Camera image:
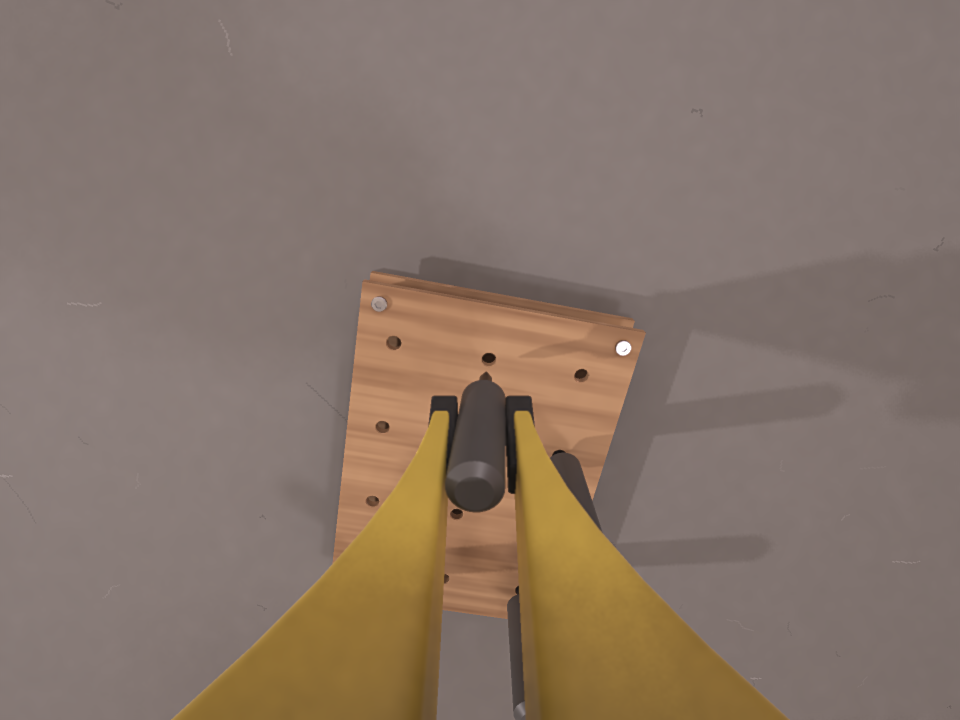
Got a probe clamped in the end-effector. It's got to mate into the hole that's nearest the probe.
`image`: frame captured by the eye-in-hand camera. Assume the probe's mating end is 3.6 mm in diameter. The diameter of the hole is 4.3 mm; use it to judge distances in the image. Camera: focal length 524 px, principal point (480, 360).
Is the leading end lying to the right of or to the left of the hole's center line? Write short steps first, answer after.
Leading end at (486, 372), hole at (489, 359)
Gap along the axis ≈ 7.2 mm
Pushed straight in, it lands at (486, 362)
Its miss has a component of 3.1 px to the left
Scale that way ≈ 3.34 px/mm
Offset = 3.1 / 3.34 = 0.9 mm
Answer: Left

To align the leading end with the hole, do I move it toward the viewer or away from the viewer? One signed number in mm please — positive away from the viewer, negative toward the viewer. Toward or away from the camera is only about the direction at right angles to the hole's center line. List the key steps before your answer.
Leading end at (486, 372), hole at (489, 359)
Gap along the axis ≈ 7.2 mm
Pushed straight in, it lands at (486, 362)
Its miss has a component of 2.9 px away from the viewer
Scale that way ≈ 3.1 px/mm
Offset = 2.9 / 3.1 = 0.9 mm
Answer: -0.9

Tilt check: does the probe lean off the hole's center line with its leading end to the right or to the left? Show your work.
Leading end at (486, 372)
50 mm back along its center line: (476, 468)
If it were straight, that would be at (489, 470)
The difference has a component of 12.3 px to the left
At about 5.04 px/mm, that's 12.3 / 5.04 = 2.4 mm
Its tail end leans asin(2.4 / 50) = 3° that way, so its leading end points to the right
Answer: Right

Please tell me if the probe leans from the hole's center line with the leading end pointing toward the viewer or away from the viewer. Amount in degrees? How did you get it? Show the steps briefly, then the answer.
If it were straight, the probe would be seen about 23° from end-on
It's seen about 22° from end-on
Its tail end leans 23 - 22 = 1° toward the viewer, so its leading end points away from the viewer
Answer: 1° away
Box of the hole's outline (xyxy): [481, 353, 496, 366]
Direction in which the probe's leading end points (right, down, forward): [0.05, -0.36, 0.93]
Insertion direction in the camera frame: [0.00, -0.37, 0.93]
